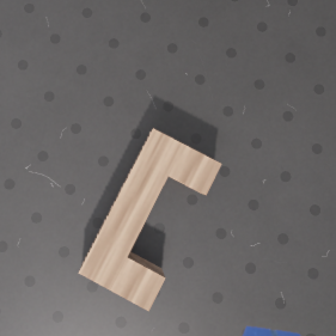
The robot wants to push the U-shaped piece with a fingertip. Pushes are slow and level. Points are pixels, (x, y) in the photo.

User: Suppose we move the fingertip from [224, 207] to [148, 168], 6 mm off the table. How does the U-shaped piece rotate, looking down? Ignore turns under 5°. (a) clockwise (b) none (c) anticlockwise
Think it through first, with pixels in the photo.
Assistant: In the photo, it goes mostly left.
The center of mass is at [143, 211].
The push's line passes above the center of mass.
Pushing left, above the center of mass, turns it counterclockwise.
Answer: c
